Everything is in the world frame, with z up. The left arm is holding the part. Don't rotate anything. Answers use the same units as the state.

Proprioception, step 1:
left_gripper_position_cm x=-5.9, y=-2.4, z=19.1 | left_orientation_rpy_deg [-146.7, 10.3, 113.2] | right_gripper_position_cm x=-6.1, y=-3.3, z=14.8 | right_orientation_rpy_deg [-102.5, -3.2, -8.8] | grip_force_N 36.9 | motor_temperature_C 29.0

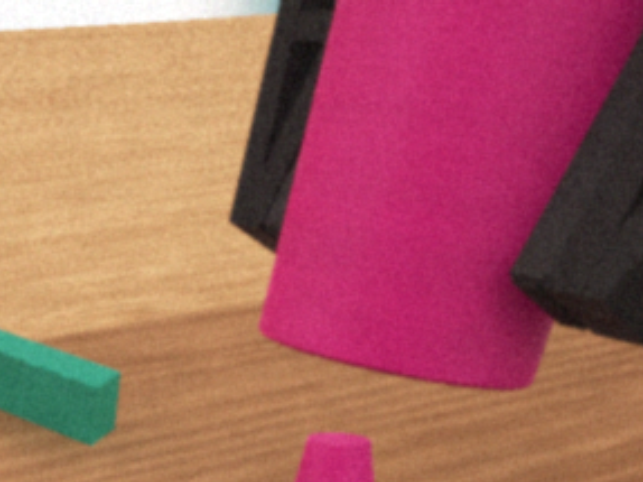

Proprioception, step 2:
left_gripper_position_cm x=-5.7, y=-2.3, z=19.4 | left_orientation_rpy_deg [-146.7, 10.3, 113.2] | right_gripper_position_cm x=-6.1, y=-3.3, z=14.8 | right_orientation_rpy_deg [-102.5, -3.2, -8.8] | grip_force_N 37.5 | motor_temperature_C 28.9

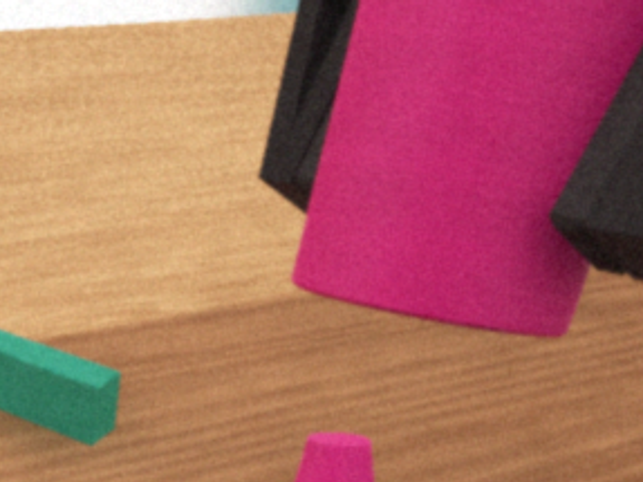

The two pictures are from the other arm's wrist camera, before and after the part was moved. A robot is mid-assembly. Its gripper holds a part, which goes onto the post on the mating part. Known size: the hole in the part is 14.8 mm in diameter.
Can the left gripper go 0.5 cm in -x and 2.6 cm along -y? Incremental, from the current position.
x=-0.5, y=-2.6, z=0.0
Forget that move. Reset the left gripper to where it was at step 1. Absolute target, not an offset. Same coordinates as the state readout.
x=-5.9, y=-2.4, z=19.1
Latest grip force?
37.5 N
